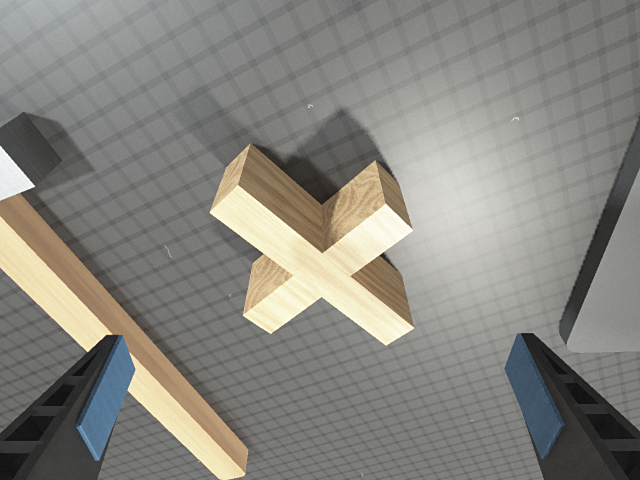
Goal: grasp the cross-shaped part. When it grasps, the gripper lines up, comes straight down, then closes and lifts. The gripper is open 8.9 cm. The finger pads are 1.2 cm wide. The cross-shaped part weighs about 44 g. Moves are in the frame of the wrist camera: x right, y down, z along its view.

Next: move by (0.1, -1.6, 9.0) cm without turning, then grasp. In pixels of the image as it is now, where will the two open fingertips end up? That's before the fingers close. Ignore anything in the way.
(220, 262) and (425, 262)

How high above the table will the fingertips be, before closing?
0.7 cm

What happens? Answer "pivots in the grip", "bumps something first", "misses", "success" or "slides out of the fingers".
success

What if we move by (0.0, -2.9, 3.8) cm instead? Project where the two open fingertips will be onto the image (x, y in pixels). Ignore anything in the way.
(180, 231) and (459, 230)

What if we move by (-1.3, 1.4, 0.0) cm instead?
(74, 413) and (454, 412)

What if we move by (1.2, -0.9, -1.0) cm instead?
(167, 322) and (589, 321)

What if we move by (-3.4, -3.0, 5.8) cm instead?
(103, 230) and (347, 229)

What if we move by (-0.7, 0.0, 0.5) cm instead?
(111, 347) and (473, 346)

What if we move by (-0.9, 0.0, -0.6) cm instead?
(75, 359) and (479, 358)

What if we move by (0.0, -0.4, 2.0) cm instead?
(160, 319) and (479, 318)
